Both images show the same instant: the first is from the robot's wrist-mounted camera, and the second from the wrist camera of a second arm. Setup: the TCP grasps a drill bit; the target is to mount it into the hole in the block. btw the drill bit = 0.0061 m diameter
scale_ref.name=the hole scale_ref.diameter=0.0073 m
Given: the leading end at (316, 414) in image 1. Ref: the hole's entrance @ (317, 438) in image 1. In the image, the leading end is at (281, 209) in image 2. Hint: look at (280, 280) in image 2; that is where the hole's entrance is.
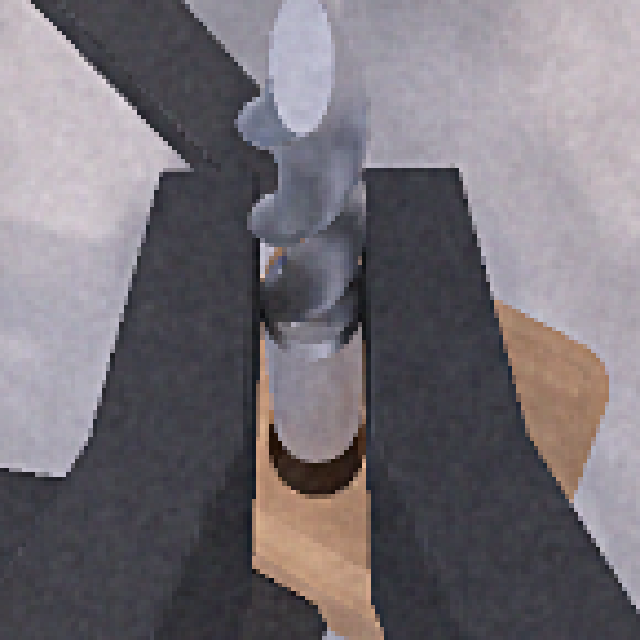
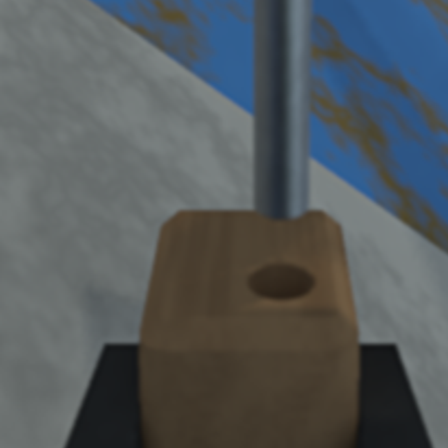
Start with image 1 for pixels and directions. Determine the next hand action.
It's lined up and straight, so guide it straight in.
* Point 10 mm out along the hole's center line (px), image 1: (316, 409)
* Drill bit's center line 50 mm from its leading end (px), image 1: (307, 205)
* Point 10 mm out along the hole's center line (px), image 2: (281, 196)
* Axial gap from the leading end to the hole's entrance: 8 mm
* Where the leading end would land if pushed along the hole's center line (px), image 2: (280, 280)
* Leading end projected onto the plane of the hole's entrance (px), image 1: (317, 438)
